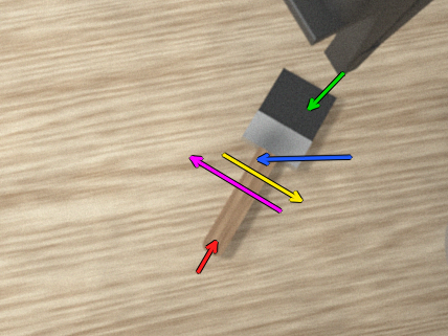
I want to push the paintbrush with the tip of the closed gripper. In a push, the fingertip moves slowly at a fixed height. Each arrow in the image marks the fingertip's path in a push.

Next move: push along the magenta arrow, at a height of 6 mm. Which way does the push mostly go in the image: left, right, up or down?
left

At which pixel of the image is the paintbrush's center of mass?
[270, 148]

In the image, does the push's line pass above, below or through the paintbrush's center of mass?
Below it

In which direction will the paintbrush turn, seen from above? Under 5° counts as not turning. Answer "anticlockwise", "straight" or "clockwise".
clockwise
